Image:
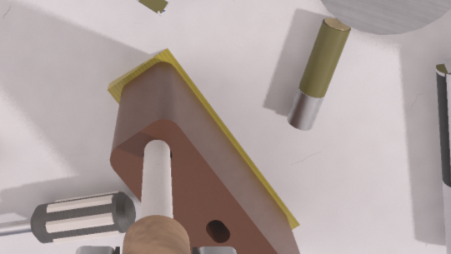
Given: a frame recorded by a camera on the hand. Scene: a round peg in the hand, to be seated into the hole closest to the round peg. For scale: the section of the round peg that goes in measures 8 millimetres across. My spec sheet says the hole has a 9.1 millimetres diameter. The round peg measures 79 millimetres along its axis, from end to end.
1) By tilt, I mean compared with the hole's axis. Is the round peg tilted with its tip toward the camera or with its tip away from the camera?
It's tilted 4° with its tip away from the camera.
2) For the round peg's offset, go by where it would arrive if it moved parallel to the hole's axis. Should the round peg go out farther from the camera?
Yes
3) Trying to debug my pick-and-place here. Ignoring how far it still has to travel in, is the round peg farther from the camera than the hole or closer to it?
Closer
